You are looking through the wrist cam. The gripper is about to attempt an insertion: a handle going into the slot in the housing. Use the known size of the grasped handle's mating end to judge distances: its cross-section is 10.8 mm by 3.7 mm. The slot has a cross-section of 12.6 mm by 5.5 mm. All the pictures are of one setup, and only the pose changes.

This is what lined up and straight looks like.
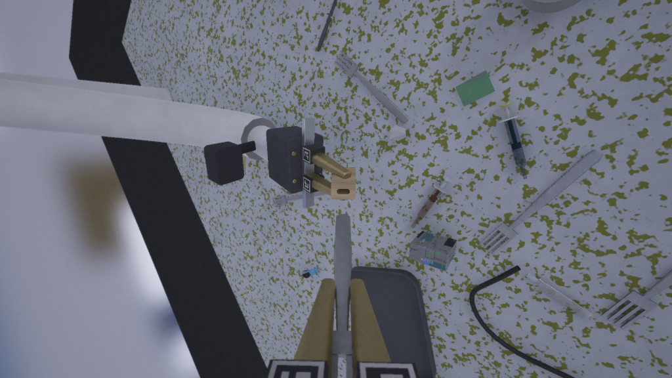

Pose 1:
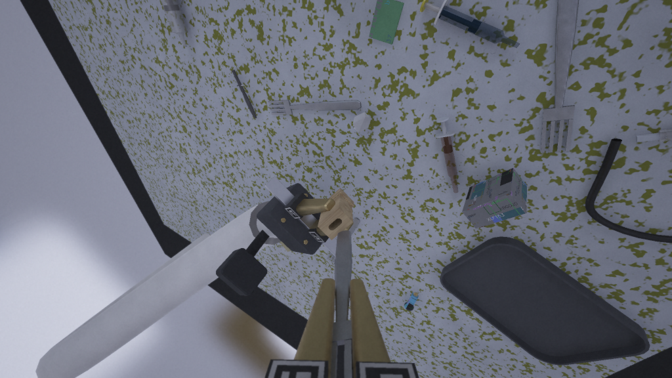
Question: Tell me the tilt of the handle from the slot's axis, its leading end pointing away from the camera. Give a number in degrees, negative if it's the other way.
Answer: 5
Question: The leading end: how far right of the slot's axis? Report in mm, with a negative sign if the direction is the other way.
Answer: 7.4
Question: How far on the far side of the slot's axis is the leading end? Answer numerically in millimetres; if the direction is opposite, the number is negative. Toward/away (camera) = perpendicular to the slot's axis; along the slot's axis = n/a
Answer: 6.0
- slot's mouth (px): (335, 224)
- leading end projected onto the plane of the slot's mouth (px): (344, 231)
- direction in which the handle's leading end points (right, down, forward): [0.04, -0.19, 0.98]
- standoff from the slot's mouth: 0.3 mm
